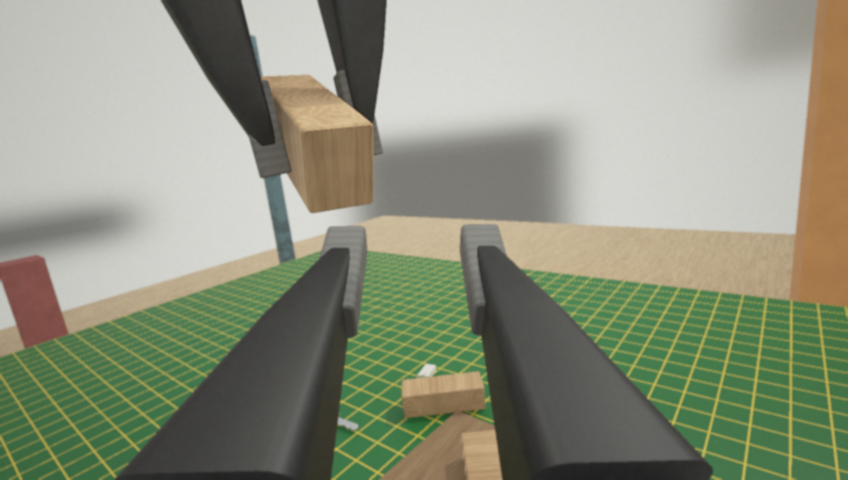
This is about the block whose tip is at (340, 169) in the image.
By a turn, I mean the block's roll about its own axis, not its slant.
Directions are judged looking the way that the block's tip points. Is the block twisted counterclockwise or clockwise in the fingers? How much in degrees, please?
counterclockwise, 4°
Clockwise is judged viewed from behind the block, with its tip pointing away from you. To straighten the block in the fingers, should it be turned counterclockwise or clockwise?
clockwise
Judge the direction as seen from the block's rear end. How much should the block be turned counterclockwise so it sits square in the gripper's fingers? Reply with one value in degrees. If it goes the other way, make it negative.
-4
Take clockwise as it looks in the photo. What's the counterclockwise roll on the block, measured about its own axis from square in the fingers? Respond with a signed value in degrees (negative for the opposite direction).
-4
